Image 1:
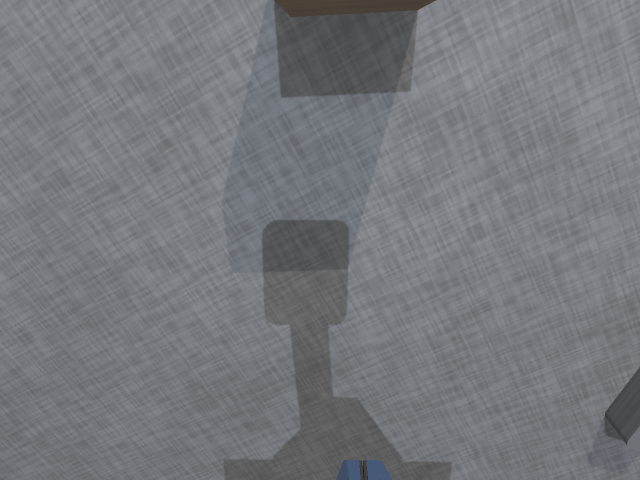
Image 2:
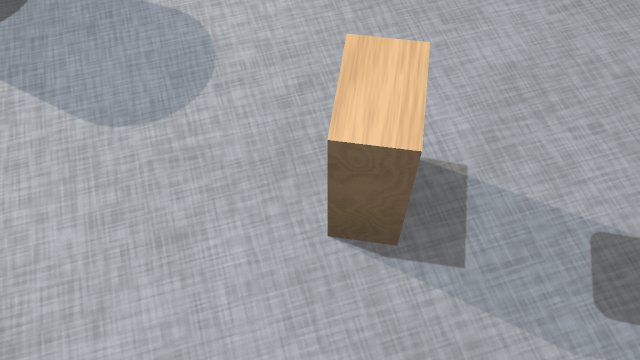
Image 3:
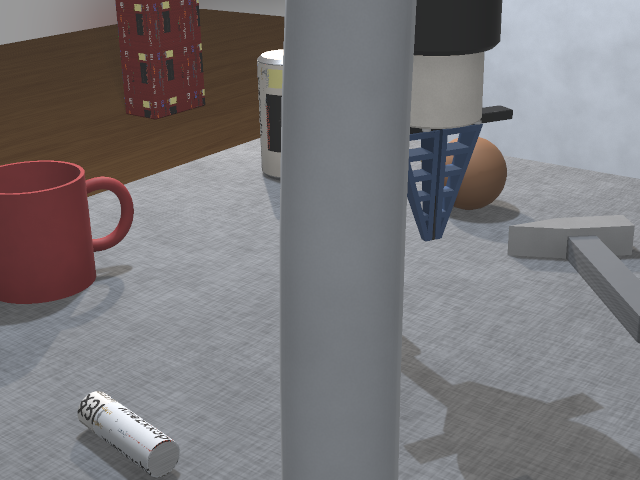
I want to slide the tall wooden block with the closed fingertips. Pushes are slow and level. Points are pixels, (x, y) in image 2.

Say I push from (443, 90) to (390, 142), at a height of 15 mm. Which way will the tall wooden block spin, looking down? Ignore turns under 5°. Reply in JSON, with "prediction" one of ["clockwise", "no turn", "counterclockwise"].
{"prediction": "no turn"}
